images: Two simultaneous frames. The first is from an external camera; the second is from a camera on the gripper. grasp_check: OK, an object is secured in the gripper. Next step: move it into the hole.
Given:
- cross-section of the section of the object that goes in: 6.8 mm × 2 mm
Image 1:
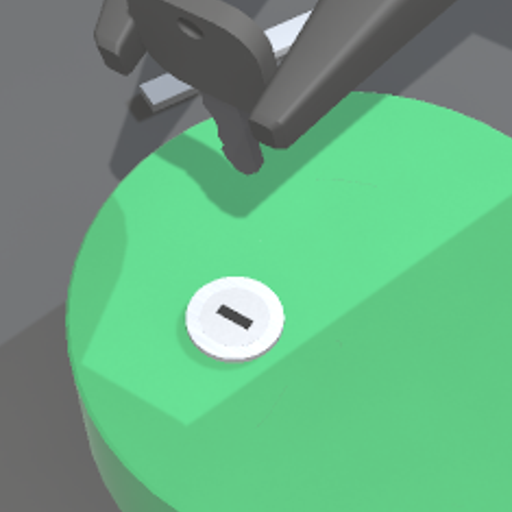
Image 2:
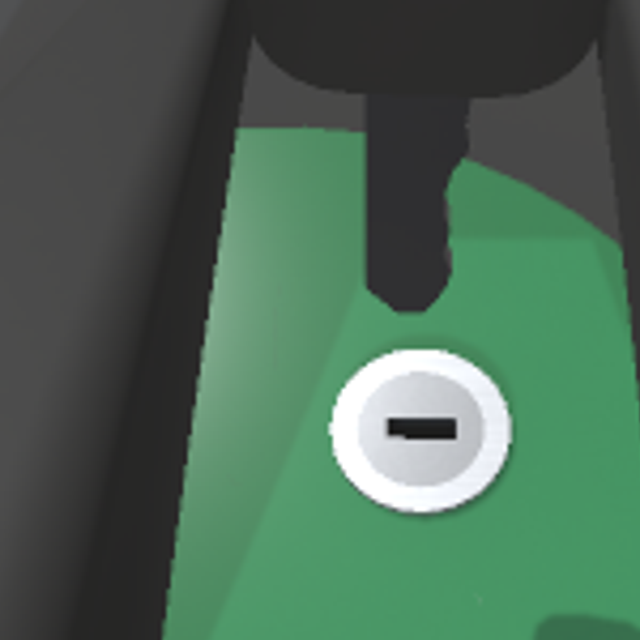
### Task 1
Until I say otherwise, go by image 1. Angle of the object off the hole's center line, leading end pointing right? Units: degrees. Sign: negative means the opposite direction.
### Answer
9
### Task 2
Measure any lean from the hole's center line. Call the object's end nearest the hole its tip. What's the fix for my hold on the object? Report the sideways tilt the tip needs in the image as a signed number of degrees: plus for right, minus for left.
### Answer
-9°
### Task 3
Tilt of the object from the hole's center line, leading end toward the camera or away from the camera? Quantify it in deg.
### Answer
12° away
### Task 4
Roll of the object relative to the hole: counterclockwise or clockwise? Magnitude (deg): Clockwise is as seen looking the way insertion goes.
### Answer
1° counterclockwise
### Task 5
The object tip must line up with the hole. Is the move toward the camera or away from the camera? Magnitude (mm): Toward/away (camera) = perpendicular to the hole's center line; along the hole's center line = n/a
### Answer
1 mm toward
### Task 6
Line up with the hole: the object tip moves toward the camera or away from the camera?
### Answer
toward
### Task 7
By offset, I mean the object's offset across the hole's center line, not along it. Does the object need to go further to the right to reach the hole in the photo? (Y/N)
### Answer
N
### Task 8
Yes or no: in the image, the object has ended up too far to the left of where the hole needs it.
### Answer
No
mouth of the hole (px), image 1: (234, 317)
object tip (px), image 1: (245, 167)
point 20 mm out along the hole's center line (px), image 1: (234, 251)
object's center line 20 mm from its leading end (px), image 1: (223, 99)
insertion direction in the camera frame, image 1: [0.04, 0.45, 0.89]
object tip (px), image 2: (410, 302)
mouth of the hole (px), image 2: (420, 428)
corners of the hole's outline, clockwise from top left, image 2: (386, 417), (455, 419), (455, 439), (385, 437)
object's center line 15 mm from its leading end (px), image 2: (416, 166)
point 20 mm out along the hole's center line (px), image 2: (422, 365)
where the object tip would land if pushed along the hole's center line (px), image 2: (410, 446)
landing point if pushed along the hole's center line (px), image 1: (245, 311)
